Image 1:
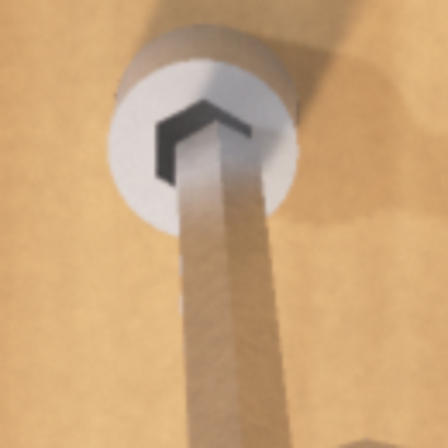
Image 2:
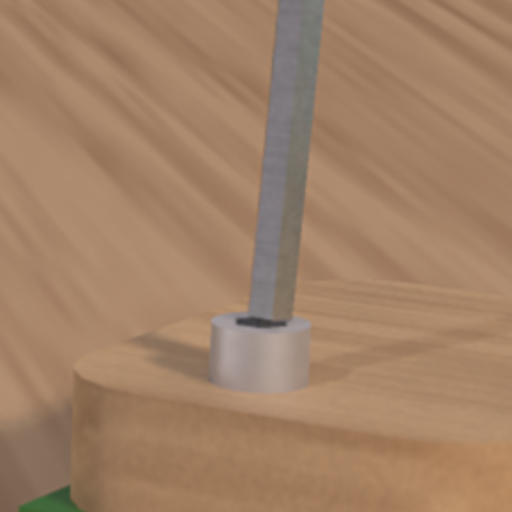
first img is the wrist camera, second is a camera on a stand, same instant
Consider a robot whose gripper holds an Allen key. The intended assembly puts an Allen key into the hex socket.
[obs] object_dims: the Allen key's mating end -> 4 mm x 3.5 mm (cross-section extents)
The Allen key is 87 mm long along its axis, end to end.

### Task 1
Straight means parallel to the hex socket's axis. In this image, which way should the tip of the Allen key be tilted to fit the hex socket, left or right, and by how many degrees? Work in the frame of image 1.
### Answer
Right, 4 degrees
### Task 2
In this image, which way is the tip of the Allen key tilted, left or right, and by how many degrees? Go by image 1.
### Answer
Left, 4 degrees
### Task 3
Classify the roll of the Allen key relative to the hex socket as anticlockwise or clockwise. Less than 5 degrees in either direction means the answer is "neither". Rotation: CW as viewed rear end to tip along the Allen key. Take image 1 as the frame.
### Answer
neither
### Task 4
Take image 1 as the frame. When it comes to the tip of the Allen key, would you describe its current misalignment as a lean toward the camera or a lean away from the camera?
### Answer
Toward
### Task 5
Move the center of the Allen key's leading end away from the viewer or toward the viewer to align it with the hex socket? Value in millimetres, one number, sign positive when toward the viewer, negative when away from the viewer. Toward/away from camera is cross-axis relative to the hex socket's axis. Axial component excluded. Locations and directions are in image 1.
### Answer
+0.4
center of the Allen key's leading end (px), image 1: [217, 164]
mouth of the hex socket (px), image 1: [202, 151]
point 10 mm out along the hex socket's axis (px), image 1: [193, 238]
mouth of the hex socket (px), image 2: [261, 322]
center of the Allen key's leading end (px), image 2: [269, 318]
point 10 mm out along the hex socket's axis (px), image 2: [265, 198]
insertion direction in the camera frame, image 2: [-0.02, 0.98, 0.20]
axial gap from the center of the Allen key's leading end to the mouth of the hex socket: 0.3 mm
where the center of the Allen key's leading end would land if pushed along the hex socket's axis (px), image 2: [269, 321]
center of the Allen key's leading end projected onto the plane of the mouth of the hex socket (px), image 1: [217, 161]
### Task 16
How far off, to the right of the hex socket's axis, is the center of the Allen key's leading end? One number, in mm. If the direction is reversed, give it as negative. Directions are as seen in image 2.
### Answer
+0.7
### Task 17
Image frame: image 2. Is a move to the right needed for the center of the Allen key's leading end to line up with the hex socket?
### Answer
no
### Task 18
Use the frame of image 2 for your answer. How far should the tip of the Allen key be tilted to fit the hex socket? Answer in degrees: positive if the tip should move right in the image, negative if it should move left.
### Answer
+3°
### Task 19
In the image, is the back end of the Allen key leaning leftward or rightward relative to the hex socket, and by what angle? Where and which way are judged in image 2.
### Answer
Rightward, 3°
